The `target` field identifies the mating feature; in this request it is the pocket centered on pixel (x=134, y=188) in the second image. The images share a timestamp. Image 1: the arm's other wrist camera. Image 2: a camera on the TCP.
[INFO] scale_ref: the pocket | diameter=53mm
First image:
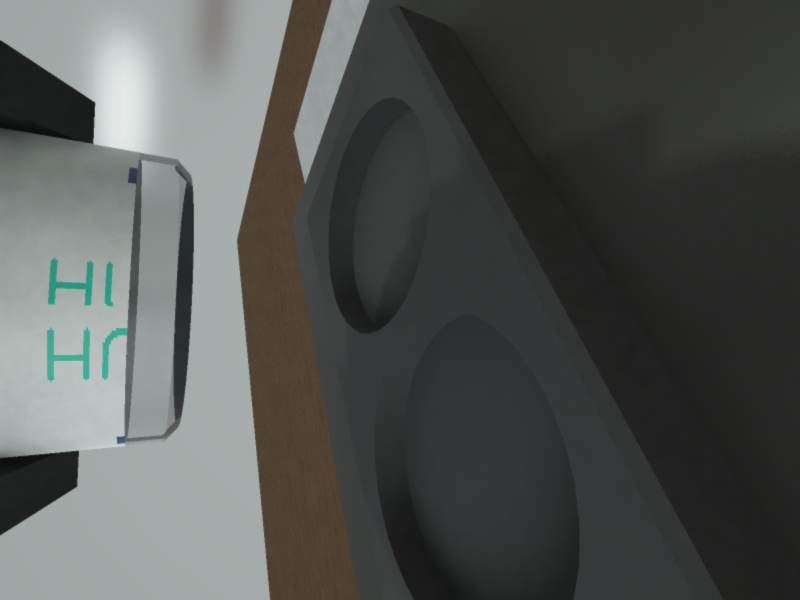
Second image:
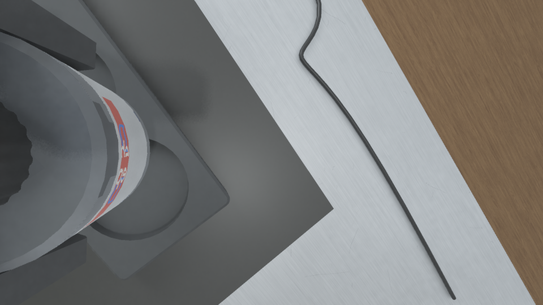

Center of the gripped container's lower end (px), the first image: (181, 300)
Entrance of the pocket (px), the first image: (368, 219)
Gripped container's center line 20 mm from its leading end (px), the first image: (36, 294)
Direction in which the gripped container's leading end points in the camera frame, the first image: [0.87, 0.04, 0.48]
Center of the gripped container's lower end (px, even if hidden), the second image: (79, 149)
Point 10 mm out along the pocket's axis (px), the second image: (128, 192)
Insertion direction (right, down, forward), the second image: [-0.25, -0.04, 0.97]
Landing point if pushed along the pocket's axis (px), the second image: (115, 148)
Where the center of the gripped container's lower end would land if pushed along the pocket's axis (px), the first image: (380, 307)

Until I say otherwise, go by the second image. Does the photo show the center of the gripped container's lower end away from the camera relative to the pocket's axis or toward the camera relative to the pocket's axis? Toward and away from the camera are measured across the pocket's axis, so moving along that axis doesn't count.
Away

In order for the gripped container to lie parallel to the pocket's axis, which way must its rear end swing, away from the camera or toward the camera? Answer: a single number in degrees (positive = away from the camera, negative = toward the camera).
0

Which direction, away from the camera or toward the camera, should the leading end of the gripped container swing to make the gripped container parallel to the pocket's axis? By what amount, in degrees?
0°

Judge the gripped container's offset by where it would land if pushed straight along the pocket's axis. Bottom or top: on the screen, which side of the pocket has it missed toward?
top

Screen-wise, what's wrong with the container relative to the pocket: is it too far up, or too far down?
It's too far up on the screen.

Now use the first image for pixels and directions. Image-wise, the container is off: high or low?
Low

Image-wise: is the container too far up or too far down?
Too far down
